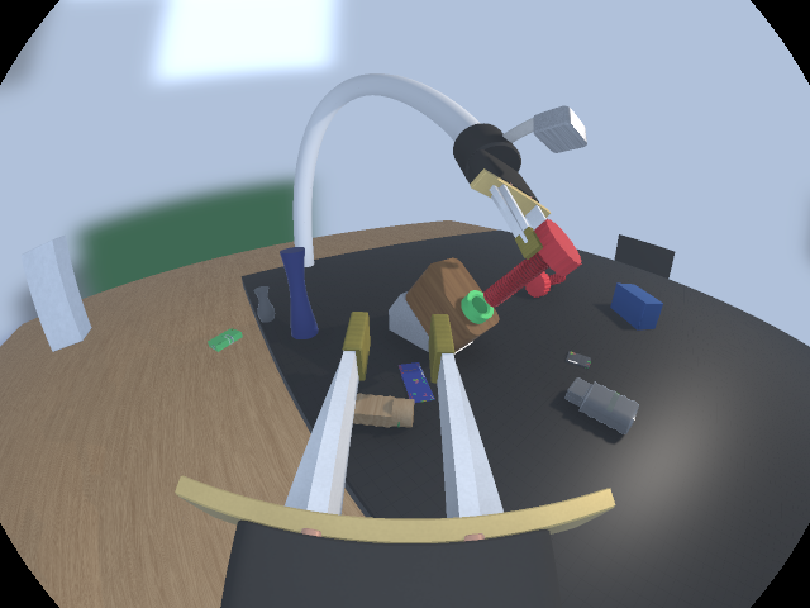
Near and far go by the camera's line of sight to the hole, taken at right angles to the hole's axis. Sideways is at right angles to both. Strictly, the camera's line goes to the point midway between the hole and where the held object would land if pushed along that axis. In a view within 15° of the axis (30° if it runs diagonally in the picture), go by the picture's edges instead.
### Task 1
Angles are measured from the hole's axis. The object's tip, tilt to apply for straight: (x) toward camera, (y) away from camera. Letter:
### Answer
y
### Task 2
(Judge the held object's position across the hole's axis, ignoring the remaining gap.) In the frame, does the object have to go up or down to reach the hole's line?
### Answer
It has to go up in the frame.
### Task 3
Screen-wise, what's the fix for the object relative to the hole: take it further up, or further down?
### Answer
Take it further up on the screen.
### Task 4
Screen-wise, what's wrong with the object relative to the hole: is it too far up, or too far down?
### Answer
It's too far down on the screen.
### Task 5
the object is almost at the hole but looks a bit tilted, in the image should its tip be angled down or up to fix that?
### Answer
its tip should be angled down.
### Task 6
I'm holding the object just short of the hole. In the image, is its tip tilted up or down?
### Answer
Up
